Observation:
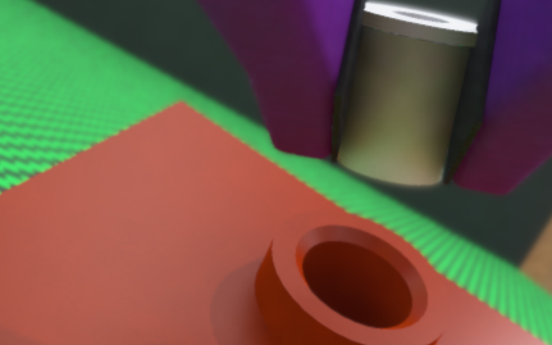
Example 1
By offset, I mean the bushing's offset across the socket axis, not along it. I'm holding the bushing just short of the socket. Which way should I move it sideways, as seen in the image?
Right.
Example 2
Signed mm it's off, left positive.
4 mm
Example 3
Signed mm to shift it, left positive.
-4 mm
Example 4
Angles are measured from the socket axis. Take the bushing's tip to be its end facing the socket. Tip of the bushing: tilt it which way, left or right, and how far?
16° to the left
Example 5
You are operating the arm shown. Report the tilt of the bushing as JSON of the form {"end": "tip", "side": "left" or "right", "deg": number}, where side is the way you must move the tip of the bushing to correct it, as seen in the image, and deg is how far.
{"end": "tip", "side": "left", "deg": 16}
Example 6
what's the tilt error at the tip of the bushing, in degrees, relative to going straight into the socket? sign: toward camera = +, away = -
+14°
